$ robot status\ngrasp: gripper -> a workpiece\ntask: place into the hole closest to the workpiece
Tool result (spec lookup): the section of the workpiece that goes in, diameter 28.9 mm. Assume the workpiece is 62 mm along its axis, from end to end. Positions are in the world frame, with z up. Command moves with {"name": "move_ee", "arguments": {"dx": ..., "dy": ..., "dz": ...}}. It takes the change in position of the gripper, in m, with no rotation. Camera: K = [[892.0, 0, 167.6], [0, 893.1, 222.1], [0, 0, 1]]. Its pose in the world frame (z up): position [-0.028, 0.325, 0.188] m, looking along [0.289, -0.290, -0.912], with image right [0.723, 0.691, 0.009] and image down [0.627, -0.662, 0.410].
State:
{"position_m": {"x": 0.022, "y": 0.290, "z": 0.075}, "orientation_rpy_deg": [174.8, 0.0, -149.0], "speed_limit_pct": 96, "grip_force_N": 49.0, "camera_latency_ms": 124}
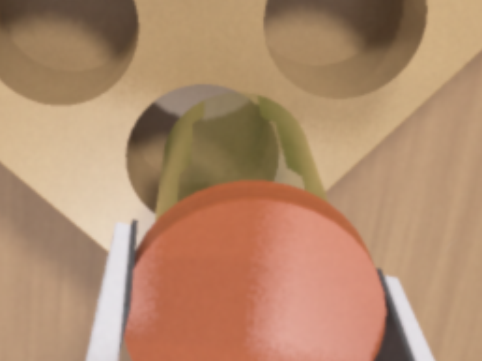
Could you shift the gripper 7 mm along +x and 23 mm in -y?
{"name": "move_ee", "arguments": {"dx": 0.007, "dy": -0.023, "dz": 0.000}}

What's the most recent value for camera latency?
124 ms
